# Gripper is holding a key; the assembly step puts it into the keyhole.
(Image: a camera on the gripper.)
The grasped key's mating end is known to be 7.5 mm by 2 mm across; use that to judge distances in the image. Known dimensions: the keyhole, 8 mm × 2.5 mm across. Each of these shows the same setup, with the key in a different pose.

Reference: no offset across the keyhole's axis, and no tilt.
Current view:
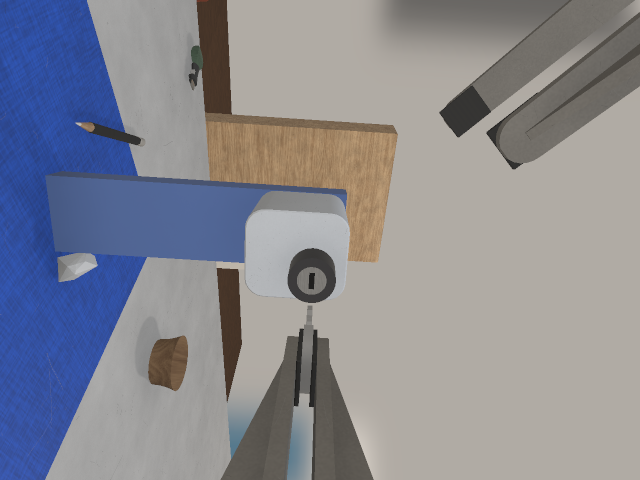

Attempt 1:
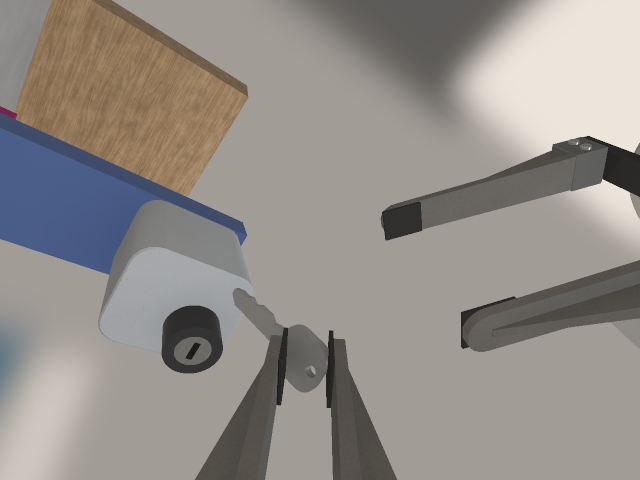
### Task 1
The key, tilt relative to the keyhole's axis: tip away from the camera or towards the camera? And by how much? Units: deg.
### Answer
Towards, 19°
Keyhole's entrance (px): [193, 351]
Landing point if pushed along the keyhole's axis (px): [235, 288]

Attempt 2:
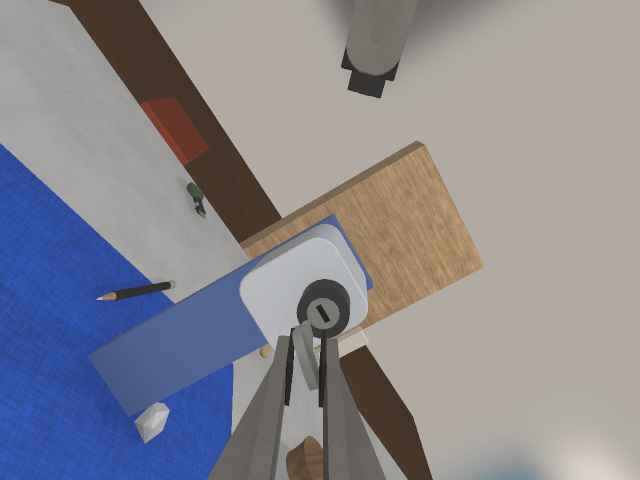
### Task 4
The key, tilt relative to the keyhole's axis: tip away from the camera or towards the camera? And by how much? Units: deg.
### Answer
Away, 5°
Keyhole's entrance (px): [323, 313]
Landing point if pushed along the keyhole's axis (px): [309, 315]

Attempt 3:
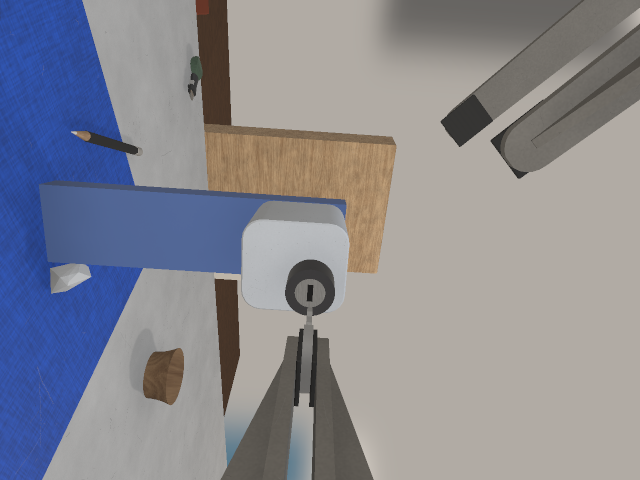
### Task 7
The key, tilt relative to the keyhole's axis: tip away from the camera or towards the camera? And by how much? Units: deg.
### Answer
0°
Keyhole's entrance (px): [310, 293]
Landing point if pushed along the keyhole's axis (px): [311, 289]
